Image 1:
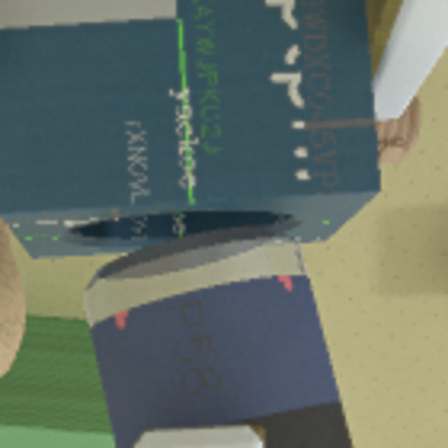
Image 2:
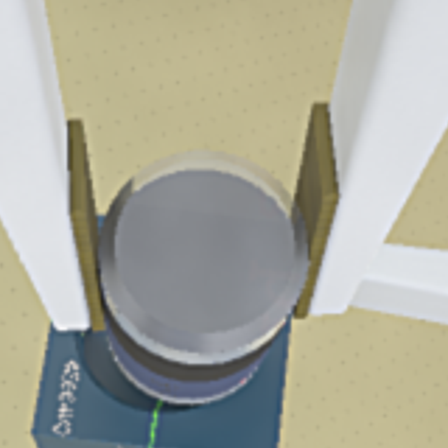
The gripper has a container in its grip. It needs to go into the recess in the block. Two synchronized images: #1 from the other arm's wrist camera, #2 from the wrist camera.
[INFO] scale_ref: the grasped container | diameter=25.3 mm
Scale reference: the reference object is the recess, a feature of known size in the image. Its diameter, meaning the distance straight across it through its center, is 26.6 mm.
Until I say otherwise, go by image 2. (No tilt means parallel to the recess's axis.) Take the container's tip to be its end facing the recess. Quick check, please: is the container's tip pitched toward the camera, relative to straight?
No
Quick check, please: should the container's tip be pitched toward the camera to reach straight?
Yes
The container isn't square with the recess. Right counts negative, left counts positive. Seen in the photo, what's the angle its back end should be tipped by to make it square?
2°
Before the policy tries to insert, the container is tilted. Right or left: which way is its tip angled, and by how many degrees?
Left, 2 degrees
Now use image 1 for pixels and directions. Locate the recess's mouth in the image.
(179, 230)
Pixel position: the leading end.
(186, 253)
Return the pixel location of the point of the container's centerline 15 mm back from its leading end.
(217, 382)
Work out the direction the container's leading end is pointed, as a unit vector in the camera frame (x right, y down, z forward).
[-0.22, -0.96, 0.19]
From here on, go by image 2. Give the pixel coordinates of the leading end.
(188, 325)
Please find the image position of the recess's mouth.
(163, 328)
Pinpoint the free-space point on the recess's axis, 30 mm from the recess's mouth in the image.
(159, 238)
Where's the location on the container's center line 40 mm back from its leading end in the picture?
(204, 247)
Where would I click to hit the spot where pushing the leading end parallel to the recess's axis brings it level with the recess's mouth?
(187, 333)
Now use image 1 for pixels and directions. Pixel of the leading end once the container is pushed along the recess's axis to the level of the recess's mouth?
(184, 225)
